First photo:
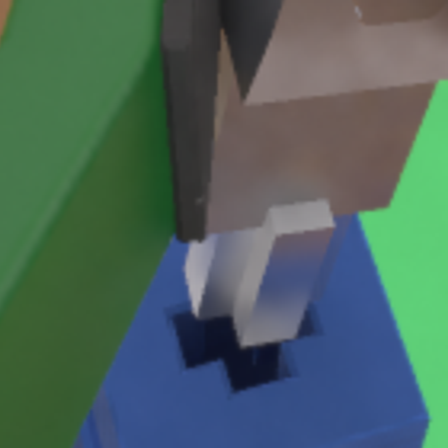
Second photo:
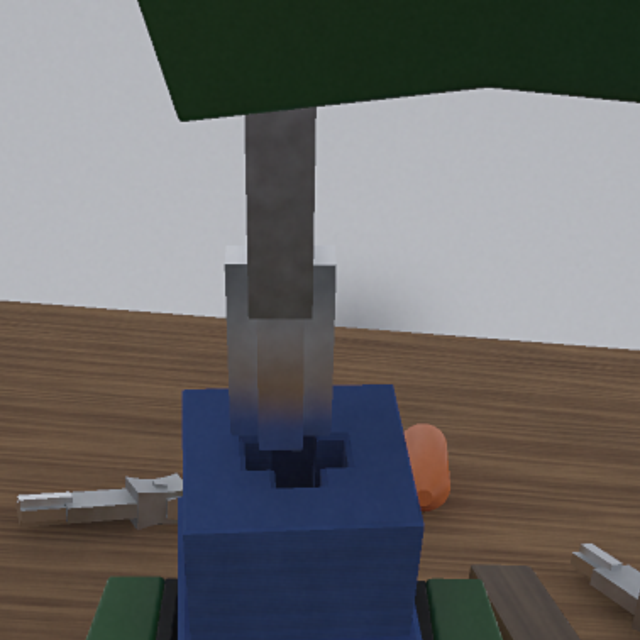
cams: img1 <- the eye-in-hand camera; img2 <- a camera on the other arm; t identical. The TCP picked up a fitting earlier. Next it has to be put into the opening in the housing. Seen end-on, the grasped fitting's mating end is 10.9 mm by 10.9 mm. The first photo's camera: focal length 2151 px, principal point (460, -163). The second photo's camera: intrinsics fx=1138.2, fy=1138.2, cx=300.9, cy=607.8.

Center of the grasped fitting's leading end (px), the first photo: (252, 286)
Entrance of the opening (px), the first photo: (243, 321)
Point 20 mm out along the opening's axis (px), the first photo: (253, 210)
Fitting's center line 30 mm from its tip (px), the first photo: (312, 96)
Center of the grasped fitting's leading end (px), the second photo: (280, 425)
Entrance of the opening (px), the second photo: (295, 451)
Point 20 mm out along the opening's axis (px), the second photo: (299, 290)
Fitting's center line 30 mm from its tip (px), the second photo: (280, 145)
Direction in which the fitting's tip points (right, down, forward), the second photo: [-0.01, 0.77, 0.64]
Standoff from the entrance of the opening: 2.8 mm
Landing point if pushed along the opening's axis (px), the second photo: (280, 445)
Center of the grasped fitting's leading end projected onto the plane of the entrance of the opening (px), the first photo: (251, 301)

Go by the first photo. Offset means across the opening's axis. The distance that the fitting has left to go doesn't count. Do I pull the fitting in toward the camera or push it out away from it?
Pull it in toward the camera, 1.9 mm.

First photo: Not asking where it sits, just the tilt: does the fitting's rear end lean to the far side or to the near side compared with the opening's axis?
Far side

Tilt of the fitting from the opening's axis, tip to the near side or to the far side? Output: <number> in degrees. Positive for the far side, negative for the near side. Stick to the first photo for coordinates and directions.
-2

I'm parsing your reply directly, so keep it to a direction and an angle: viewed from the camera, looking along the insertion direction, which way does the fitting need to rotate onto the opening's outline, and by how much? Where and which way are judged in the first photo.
counterclockwise 4°

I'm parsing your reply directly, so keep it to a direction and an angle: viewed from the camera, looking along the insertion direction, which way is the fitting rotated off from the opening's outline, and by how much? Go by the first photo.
clockwise 4°

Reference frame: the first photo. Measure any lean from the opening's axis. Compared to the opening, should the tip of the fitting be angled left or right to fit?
Right.

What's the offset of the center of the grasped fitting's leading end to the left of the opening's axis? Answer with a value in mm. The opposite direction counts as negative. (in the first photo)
-0.5

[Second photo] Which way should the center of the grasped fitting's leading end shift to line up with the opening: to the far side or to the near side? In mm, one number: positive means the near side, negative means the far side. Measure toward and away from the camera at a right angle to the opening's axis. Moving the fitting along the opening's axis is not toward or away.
+1.0
